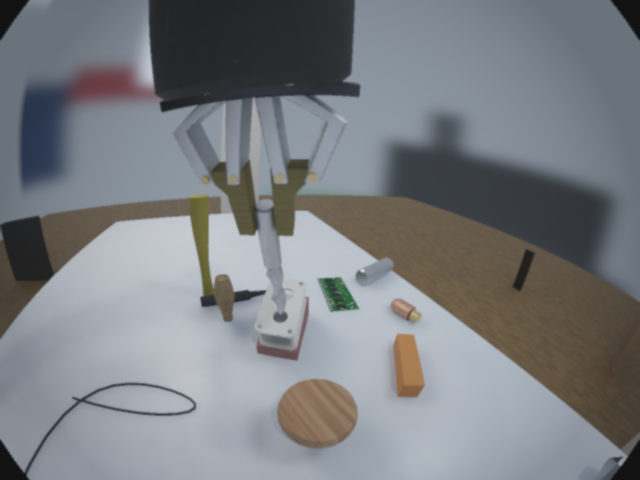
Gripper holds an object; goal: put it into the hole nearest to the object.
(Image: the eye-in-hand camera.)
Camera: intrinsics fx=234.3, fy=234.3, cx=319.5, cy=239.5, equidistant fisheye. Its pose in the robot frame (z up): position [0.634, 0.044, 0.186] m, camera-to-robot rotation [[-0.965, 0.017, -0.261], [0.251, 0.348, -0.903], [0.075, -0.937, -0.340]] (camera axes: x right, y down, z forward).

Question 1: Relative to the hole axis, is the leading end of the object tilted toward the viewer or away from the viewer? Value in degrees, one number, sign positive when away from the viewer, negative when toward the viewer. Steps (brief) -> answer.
If it were straight, the object would be seen about 35° from end-on
It's seen about 31° from end-on
Its rear end leans 35 - 31 = 4° toward the viewer, so its leading end points away from the viewer
So: +4
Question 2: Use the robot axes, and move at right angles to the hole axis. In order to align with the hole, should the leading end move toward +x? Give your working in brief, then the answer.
Move to the right ≈ -1.5 mm, along [-0.99, 0.01, 0.12]
Move away from the viewer ≈ 0.3 mm, along [0.03, -0.95, 0.30]
x: -1.5 × -0.99 + 0.3 × 0.03 = 1.5 mm
So: yes
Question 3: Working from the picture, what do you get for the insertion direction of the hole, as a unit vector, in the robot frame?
[-0.11, -0.31, -0.95]
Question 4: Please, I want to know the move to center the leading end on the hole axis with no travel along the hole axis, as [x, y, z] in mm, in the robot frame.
[1.5, -0.3, -0.1]
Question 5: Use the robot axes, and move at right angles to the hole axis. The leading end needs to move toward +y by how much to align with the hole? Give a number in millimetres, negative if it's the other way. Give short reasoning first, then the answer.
Move to the right ≈ -1.5 mm, along [-0.99, 0.01, 0.12]
Move away from the viewer ≈ 0.3 mm, along [0.03, -0.95, 0.30]
y: -1.5 × 0.01 + 0.3 × -0.95 = -0.3 mm
So: -0.3
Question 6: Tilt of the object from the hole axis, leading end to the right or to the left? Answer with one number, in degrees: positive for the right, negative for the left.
+1
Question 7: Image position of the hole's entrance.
(280, 316)
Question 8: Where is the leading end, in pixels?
(280, 308)
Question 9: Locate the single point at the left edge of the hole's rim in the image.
(272, 317)
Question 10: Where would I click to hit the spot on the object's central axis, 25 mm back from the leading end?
(277, 292)
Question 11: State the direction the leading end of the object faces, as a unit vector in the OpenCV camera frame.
[-0.04, 0.73, 0.68]
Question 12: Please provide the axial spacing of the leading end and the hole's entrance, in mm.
14.0
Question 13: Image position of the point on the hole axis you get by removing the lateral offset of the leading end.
(278, 307)
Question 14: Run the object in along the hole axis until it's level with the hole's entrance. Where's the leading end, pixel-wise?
(281, 316)
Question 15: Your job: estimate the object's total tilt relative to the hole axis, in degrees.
4
